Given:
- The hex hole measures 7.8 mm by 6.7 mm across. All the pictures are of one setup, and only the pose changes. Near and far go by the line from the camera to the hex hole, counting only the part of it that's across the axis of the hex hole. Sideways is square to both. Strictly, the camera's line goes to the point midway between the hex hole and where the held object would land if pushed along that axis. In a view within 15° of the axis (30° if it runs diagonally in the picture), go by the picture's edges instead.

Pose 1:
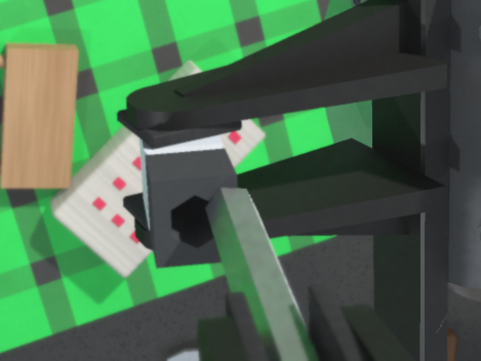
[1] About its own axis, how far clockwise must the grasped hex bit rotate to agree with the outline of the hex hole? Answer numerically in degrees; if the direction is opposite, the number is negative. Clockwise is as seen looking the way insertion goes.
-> 22
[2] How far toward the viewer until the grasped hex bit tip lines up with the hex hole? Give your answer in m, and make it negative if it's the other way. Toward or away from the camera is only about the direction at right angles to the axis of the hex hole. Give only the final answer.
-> -0.0005
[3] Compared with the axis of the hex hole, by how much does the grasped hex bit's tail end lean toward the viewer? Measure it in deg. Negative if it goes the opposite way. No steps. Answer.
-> -3
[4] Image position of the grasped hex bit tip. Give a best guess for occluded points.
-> (230, 207)

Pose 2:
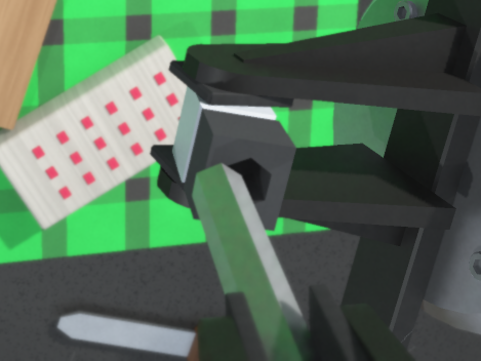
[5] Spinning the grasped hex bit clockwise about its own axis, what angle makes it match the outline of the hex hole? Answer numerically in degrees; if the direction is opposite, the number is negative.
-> 4
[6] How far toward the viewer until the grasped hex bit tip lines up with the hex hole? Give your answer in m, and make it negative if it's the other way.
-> -0.0029
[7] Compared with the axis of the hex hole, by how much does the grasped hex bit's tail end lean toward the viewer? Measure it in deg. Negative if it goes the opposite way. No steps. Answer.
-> -8
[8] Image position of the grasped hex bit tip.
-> (215, 183)

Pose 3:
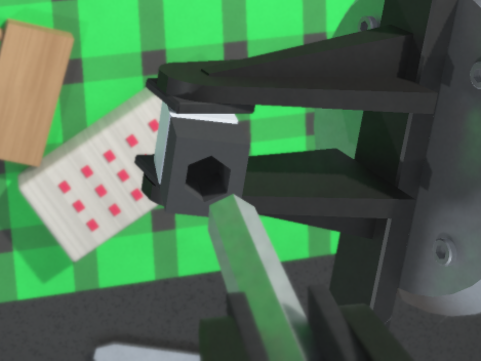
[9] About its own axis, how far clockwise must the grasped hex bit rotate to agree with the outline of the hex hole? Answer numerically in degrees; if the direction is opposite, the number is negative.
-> 4
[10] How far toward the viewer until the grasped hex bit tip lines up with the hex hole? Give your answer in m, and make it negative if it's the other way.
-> -0.0022
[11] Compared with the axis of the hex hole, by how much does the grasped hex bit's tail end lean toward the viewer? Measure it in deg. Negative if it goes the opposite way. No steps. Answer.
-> 0
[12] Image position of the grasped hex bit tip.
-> (230, 216)

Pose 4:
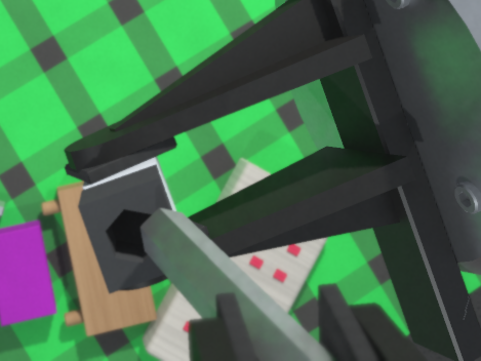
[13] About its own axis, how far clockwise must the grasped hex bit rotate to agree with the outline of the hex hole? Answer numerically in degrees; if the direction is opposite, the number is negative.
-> -7
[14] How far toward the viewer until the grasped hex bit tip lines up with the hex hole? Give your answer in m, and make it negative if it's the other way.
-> -0.0012
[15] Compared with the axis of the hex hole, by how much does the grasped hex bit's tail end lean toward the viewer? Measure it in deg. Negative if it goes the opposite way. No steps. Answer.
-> -10
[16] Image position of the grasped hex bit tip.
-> (162, 230)

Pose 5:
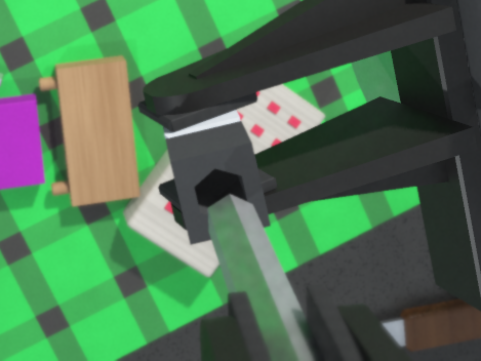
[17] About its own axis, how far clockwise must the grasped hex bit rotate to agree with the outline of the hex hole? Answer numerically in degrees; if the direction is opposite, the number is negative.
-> -10
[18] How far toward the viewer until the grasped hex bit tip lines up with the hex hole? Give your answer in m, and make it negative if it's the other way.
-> 0.0016
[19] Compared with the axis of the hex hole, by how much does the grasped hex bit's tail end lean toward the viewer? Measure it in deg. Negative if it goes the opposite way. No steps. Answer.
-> -2
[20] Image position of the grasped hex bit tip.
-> (230, 217)

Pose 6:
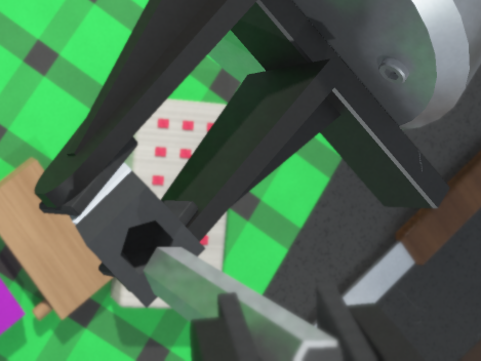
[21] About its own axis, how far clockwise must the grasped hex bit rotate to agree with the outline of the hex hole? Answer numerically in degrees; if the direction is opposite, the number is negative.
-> -18
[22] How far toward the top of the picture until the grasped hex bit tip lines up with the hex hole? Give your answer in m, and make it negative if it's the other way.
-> 0.0017
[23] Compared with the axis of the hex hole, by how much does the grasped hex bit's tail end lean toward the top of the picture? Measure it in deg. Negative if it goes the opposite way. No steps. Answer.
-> 5
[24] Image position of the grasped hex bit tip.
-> (166, 269)

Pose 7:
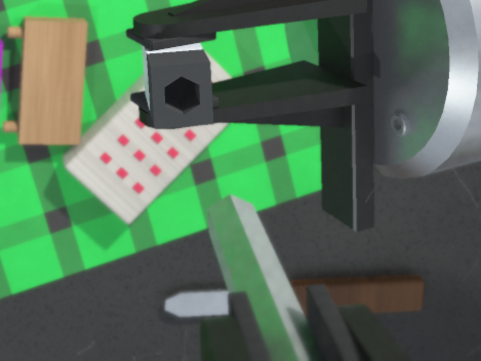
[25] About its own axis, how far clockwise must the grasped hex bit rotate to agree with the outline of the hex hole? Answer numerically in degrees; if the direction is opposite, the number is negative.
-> 0
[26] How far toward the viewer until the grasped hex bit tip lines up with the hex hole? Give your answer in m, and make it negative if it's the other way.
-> 0.0000
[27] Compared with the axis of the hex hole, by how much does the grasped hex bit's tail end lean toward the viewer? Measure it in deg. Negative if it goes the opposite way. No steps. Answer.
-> 0
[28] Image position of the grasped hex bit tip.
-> (230, 217)
